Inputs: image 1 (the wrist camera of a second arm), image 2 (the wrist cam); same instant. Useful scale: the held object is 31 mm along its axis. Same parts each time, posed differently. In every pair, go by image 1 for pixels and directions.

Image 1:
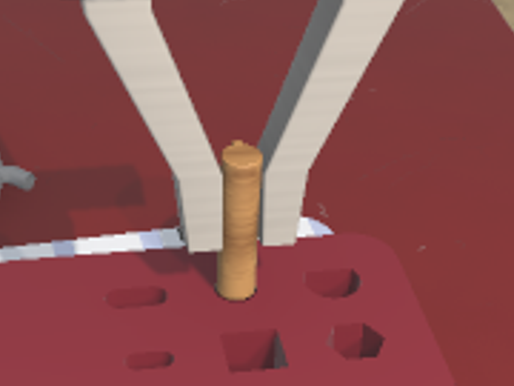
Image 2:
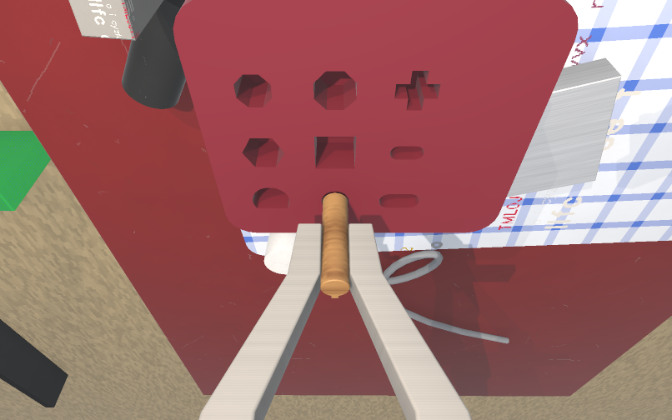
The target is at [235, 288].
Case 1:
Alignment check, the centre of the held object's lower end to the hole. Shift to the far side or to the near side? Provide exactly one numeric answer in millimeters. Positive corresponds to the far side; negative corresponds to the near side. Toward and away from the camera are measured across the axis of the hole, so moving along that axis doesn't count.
0
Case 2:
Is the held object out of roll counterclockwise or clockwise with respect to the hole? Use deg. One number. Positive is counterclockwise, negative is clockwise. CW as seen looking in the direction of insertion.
0.0
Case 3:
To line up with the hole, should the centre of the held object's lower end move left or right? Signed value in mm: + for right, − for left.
0
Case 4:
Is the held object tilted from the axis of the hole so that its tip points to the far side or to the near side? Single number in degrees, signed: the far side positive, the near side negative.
0.0
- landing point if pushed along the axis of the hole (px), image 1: [235, 288]

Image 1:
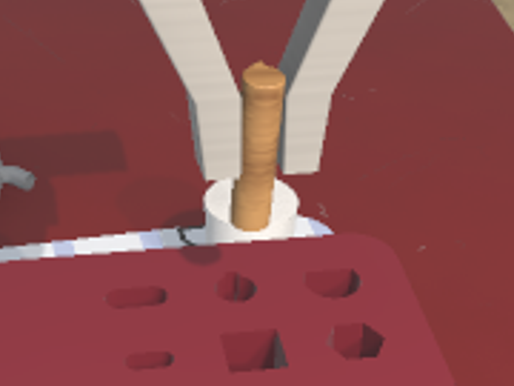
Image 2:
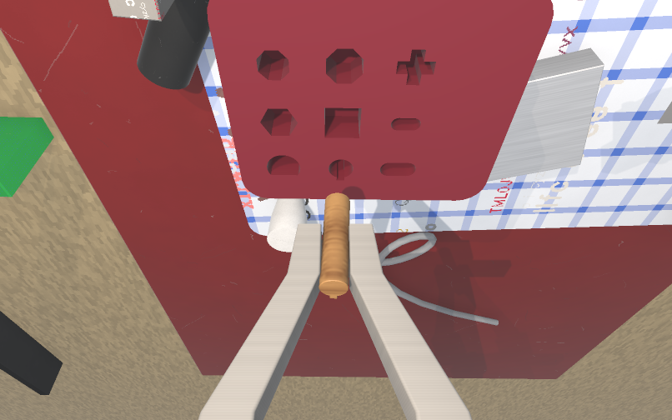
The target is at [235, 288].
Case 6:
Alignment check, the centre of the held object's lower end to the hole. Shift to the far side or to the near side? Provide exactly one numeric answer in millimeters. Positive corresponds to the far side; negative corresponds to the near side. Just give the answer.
3
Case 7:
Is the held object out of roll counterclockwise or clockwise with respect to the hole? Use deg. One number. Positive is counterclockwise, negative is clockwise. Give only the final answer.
0.5
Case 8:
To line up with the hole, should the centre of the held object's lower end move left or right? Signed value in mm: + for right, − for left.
-2
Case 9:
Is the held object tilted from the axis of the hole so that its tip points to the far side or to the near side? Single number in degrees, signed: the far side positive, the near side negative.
0.2
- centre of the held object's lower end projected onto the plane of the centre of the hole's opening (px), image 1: [245, 300]

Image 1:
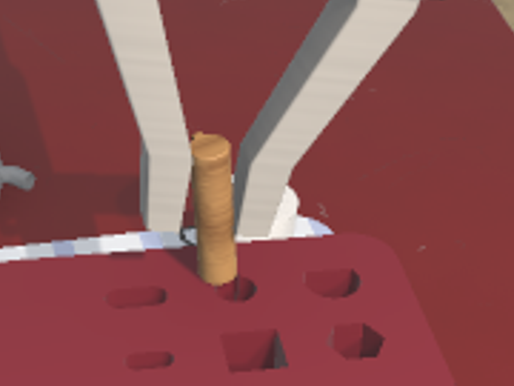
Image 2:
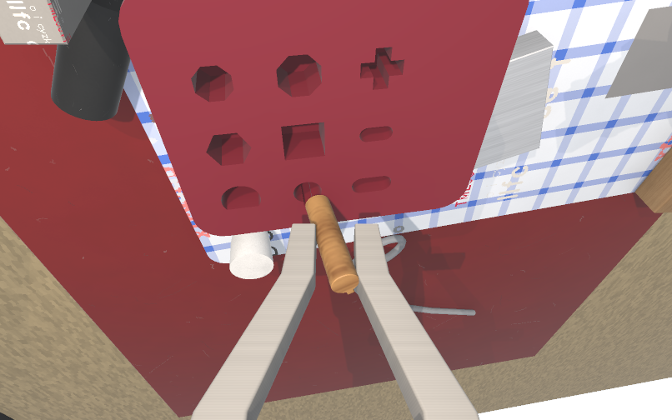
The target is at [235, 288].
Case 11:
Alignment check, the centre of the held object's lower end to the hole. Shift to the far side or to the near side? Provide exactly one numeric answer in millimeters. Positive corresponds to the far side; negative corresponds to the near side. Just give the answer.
-4
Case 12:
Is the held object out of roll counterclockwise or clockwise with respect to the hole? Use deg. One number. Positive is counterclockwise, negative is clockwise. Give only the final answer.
19.0
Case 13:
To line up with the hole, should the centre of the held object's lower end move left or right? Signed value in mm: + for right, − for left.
4
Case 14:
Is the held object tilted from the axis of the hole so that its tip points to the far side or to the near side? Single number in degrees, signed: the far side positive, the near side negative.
4.1
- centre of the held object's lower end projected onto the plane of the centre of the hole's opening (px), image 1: [217, 275]

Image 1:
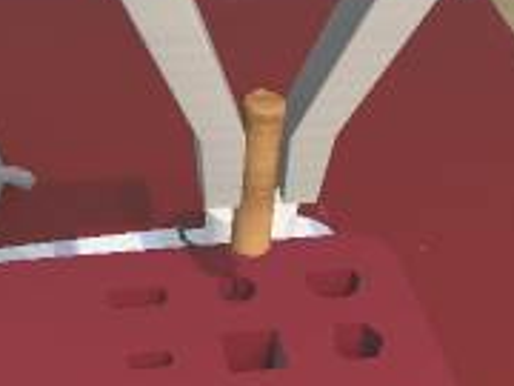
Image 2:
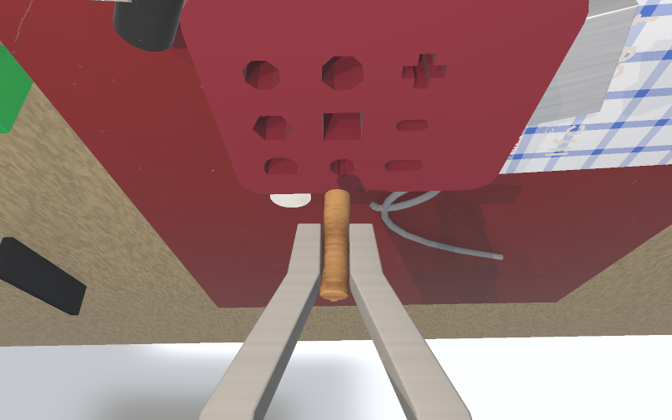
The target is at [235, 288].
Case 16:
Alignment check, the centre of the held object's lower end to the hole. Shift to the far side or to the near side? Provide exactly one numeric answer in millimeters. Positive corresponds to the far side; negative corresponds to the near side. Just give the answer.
2
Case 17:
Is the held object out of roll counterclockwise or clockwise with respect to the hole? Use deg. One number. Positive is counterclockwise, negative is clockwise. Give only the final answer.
-0.9
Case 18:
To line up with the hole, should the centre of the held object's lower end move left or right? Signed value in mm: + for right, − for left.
-2
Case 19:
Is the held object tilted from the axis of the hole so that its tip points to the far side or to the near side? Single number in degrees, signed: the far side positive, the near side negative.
-2.2
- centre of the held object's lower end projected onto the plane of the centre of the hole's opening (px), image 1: [247, 296]

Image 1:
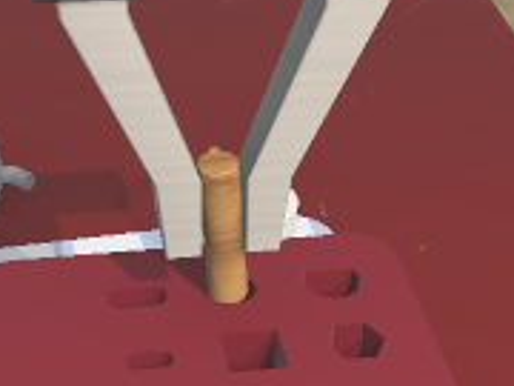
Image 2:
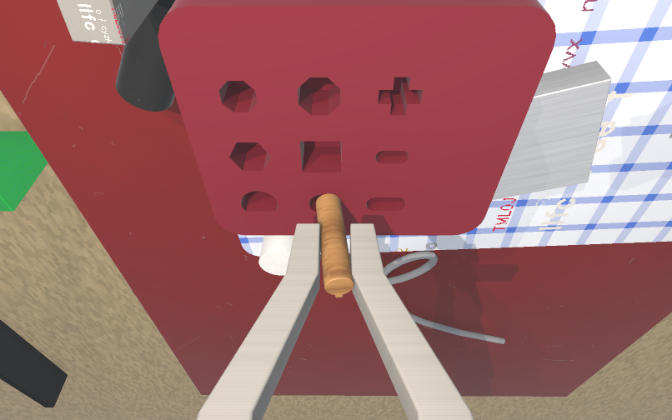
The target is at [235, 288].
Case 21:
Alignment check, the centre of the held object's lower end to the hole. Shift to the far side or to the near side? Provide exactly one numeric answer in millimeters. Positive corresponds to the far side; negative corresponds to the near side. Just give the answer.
2
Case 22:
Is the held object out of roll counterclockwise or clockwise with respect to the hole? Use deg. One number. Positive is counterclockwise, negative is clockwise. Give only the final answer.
0.0
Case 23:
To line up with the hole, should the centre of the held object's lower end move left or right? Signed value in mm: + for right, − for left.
1
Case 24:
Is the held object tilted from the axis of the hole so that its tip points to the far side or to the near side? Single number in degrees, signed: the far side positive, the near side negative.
2.9
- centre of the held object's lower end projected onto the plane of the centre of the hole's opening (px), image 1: [228, 293]

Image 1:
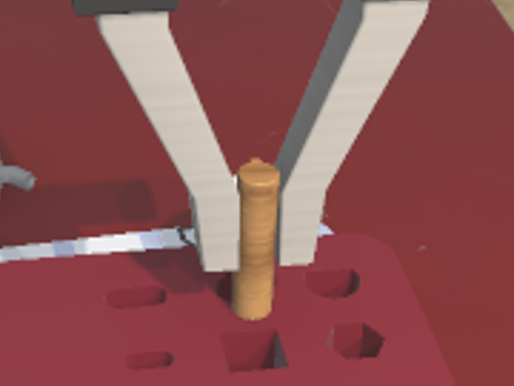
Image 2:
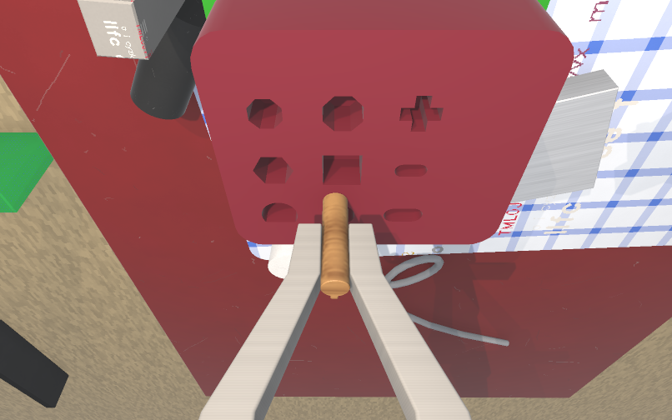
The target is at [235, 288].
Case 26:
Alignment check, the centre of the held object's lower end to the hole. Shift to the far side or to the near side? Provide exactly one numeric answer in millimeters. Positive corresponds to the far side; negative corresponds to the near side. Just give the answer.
6
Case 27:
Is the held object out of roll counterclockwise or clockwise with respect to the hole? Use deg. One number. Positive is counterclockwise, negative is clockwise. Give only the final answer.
-3.1
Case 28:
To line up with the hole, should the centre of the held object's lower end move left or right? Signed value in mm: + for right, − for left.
-3
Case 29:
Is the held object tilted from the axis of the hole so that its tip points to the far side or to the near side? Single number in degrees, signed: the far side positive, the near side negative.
-0.5
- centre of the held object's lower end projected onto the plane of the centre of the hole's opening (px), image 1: [251, 308]
